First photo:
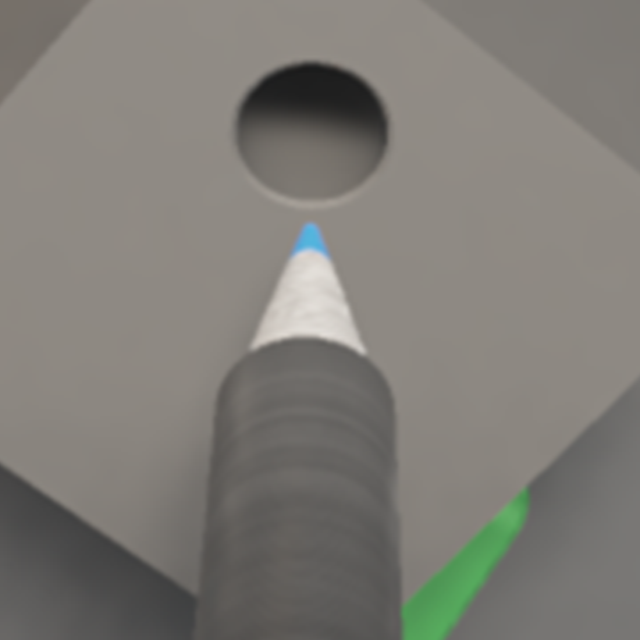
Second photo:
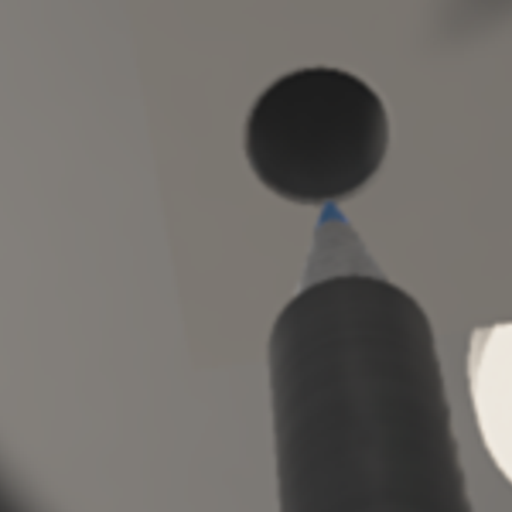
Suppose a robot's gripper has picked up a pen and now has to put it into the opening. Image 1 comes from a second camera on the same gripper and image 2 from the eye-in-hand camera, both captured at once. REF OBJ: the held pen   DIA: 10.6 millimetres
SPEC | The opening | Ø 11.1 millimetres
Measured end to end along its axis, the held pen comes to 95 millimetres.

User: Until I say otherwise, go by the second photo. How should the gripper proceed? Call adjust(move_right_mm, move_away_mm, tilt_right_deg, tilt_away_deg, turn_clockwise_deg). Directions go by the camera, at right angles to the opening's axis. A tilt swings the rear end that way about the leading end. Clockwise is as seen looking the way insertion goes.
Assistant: adjust(0.0, 0.1, 0, 0, 0)
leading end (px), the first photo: (310, 231)
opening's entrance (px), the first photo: (311, 135)
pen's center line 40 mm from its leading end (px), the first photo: (300, 582)
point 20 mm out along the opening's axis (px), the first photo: (308, 267)
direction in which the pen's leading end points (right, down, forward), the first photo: [0.00, -0.43, 0.90]
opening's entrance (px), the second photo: (319, 135)
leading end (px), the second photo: (329, 208)
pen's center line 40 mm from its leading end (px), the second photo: (370, 481)
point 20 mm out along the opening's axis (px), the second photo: (334, 237)
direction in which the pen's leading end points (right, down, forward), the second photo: [-0.02, -0.39, 0.92]
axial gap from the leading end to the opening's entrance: 14.9 mm
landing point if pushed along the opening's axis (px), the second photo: (318, 134)
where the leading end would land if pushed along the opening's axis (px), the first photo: (312, 136)
